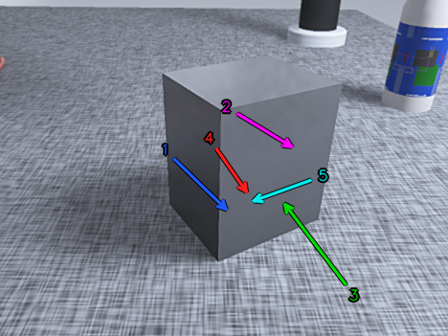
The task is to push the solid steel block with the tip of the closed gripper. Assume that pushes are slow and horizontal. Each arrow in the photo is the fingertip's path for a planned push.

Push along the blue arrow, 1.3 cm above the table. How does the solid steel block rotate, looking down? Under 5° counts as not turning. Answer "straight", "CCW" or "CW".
CCW
